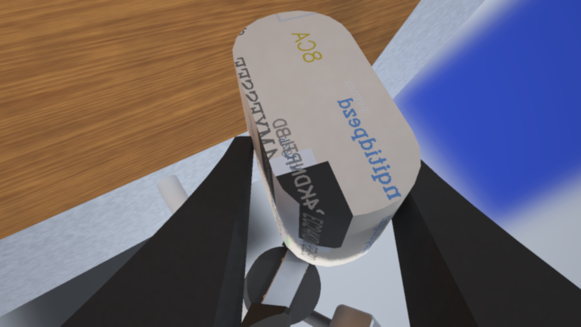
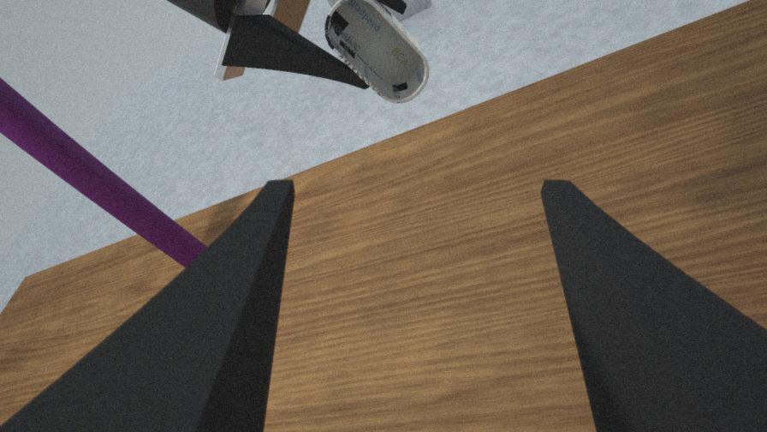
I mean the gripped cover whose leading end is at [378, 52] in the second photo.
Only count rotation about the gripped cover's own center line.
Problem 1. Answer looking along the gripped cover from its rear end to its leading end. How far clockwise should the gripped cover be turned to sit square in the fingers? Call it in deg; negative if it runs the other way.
19
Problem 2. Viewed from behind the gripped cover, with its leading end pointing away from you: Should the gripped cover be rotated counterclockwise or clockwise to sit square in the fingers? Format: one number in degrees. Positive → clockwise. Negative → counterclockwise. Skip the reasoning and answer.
19
